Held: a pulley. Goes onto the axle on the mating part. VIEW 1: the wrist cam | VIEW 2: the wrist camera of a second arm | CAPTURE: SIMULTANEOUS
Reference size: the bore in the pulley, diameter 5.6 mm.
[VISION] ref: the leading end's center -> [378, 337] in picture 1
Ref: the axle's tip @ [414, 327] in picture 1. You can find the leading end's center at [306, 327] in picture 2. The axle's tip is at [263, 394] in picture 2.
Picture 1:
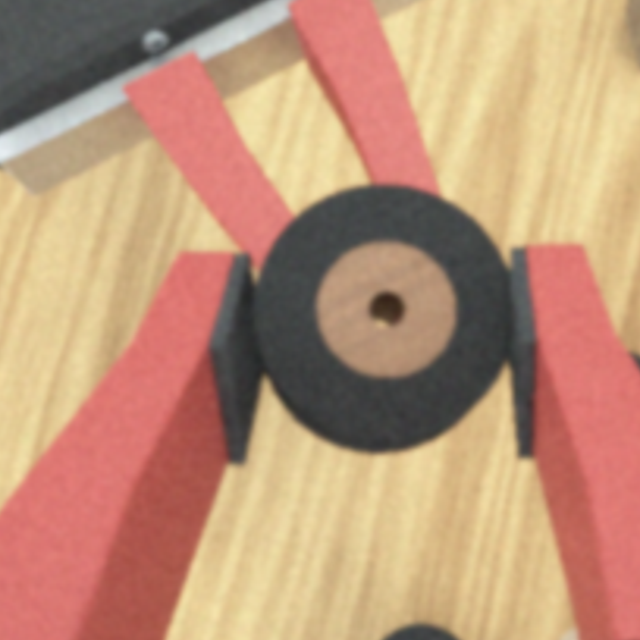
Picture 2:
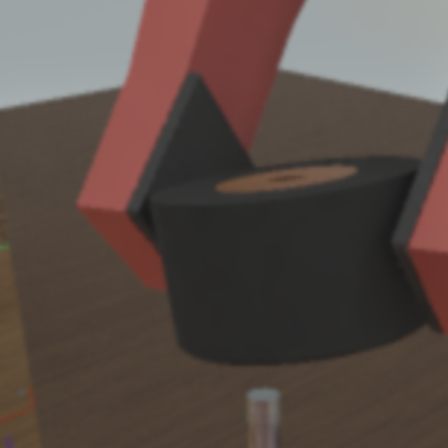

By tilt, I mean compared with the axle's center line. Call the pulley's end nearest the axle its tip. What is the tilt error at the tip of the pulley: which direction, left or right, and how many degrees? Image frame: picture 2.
Right, 7°
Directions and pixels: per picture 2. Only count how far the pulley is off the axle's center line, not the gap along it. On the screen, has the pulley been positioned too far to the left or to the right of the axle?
It has been positioned too far to the right.
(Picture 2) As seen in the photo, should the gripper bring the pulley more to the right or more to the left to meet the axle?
It should bring it more to the left.
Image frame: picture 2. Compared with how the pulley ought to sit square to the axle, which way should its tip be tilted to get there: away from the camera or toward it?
Away from the camera
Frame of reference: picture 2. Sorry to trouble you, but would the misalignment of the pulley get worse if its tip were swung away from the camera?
No
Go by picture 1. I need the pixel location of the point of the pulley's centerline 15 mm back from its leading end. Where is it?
[384, 318]
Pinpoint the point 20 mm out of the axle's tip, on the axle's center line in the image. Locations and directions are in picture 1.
[409, 302]
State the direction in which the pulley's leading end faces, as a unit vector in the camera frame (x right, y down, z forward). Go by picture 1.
[-0.12, 0.20, 0.97]
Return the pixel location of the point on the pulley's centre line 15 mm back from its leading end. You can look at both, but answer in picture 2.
[292, 227]
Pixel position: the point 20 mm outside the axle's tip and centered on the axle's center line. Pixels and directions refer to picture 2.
[258, 268]
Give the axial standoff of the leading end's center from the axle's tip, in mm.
11
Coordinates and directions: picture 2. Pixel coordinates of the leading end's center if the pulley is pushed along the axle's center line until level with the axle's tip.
[307, 392]
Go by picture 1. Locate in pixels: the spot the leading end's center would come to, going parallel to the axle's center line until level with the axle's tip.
[382, 349]
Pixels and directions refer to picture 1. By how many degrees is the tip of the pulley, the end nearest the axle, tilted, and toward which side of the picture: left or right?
7° to the left
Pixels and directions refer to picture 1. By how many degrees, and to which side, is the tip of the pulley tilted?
7° to the left
